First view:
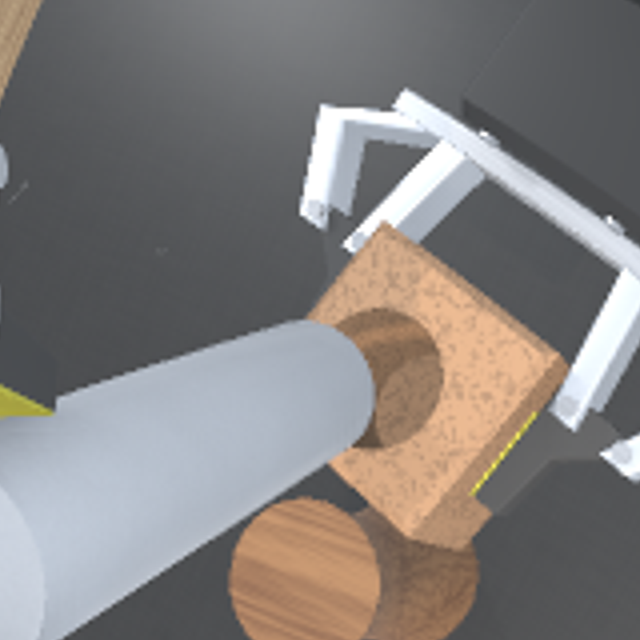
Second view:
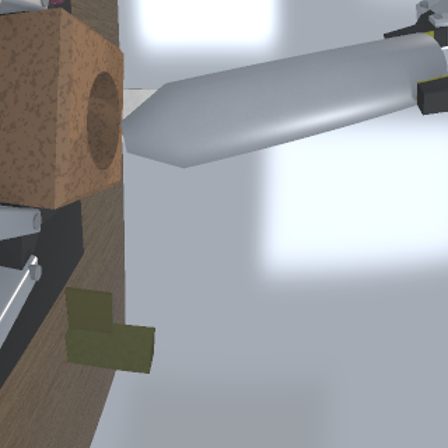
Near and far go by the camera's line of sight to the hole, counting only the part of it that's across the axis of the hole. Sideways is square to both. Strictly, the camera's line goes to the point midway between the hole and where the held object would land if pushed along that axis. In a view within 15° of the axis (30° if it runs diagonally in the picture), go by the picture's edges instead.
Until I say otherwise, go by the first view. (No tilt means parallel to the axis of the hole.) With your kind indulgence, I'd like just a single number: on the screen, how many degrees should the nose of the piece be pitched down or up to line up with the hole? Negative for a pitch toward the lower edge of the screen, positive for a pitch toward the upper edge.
-18°
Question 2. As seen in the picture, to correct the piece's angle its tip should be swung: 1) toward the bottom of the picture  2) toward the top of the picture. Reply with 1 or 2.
1
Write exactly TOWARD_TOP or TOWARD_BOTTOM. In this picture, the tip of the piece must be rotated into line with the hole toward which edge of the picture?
TOWARD_BOTTOM
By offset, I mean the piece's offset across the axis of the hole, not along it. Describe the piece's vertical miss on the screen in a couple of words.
Too far down
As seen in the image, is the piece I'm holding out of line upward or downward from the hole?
downward
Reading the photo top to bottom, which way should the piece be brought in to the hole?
Toward the top
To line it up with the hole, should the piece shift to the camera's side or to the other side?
the camera's side
